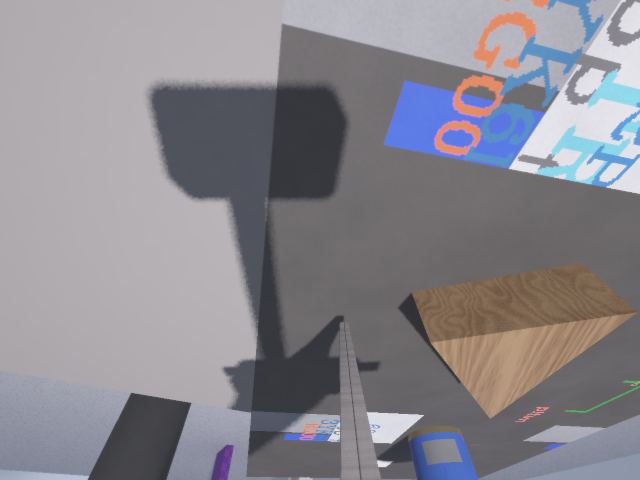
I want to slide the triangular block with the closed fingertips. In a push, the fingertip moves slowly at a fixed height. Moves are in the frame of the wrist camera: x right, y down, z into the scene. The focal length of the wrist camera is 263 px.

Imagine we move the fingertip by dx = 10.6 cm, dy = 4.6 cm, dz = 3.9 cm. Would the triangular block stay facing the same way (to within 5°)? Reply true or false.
false

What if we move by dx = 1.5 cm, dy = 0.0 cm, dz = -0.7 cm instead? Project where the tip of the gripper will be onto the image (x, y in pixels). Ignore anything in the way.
[375, 328]

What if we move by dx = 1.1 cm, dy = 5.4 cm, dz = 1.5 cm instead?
[360, 409]

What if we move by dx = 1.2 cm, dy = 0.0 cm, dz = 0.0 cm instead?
[367, 323]

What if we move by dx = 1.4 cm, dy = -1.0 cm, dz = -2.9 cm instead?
[384, 321]
